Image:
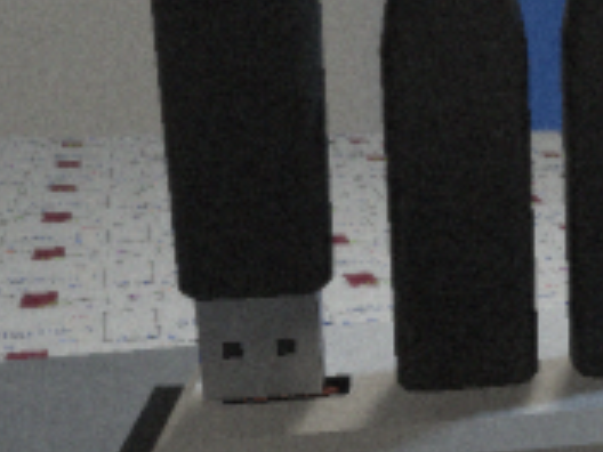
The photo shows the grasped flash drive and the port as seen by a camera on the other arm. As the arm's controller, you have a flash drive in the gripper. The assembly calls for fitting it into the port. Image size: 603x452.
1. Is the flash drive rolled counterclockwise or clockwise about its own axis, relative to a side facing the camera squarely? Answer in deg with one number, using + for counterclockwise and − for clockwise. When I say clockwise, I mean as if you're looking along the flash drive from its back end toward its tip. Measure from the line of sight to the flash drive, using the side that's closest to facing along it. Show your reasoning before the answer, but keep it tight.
Across its tip, its midline runs from (206, 390) to (325, 382)
Square to the camera, that would run from (205, 395) to (325, 377)
So it's rolled about 9° clockwise
So: -9
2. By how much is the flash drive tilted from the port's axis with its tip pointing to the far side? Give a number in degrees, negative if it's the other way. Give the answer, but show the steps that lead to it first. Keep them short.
If it were straight, the flash drive would be seen about 68° from end-on
It's seen about 59° from end-on
Its back end leans 68 - 59 = 9° to the near side, so its tip points to the far side
So: 9
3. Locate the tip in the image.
(266, 386)
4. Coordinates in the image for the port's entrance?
(289, 389)
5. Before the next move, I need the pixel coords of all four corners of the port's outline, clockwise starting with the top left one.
(230, 384), (352, 374), (349, 395), (221, 405)
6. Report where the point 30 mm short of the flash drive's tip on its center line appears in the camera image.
(246, 110)
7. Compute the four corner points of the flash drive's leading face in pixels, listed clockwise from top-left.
(210, 378), (326, 371), (323, 394), (202, 402)
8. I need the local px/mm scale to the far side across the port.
3.8
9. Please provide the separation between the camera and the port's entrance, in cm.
11.9 cm
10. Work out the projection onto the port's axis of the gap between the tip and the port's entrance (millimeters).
0.6 mm
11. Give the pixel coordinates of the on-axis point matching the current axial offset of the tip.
(288, 384)
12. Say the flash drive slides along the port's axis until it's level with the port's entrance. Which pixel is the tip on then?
(266, 391)
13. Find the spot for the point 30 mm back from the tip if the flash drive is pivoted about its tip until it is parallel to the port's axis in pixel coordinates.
(247, 100)
